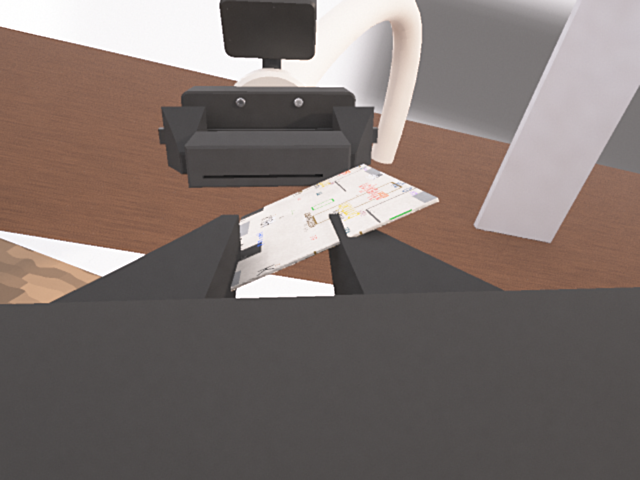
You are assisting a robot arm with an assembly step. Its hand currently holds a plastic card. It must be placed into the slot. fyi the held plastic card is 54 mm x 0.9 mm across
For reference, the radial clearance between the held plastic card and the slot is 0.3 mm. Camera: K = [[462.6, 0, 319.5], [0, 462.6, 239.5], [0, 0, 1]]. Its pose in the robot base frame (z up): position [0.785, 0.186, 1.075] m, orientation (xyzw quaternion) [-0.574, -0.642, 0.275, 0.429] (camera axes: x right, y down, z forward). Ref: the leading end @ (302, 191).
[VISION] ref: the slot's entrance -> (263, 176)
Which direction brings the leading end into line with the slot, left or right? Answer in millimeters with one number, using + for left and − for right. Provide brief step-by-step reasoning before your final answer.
Leading end at (302, 191), slot at (263, 176)
Gap along the axis ≈ 25.7 mm
Pushed straight in, it lands at (299, 174)
Its miss has a component of 36.1 px right
Scale that way ≈ 2.2 px/mm
Offset = 36.1 / 2.2 = 16.4 mm
Answer: 16.4
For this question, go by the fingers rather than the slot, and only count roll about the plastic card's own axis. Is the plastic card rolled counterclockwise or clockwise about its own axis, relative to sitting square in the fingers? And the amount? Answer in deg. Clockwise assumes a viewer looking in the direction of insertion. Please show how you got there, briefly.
Across its leading end, its midline runs from (245, 216) to (360, 166)
Square in the fingers, that would run from (239, 192) to (364, 190)
So it's rolled about 23° counterclockwise
Answer: counterclockwise, 23 degrees
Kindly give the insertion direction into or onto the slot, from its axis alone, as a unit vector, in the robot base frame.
[-0.99, -0.04, -0.12]
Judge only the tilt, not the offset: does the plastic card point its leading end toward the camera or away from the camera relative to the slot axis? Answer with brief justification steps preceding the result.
If it were straight, the plastic card would be seen about 18° from end-on
It's seen about 9° from end-on
Its tail end leans 18 - 9 = 9° toward the camera, so its leading end points away from the camera
Answer: away
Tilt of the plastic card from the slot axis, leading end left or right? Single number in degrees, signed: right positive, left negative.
-1
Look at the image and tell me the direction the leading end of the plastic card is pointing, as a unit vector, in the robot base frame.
[-0.96, -0.02, -0.28]
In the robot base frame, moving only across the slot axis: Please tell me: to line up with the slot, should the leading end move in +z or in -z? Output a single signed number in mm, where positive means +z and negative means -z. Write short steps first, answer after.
Move right ≈ -16.4 mm, along [-0.07, 0.97, 0.25]
Move away from the camera ≈ 0.1 mm, along [0.11, 0.25, -0.96]
z: -16.4 × 0.25 + 0.1 × -0.96 = -4.2 mm
Answer: -4.2
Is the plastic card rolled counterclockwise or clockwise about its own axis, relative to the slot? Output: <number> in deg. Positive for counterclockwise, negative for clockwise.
23
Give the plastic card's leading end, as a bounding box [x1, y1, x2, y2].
[244, 165, 360, 217]
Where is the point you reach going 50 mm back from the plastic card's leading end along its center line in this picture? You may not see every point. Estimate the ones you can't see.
(314, 215)
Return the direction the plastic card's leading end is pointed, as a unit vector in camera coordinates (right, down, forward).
[-0.11, -0.25, 0.96]
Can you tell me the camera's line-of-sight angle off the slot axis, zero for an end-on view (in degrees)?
16 degrees
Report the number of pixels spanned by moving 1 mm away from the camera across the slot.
2.1
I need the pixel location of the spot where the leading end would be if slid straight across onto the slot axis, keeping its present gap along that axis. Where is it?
(262, 193)
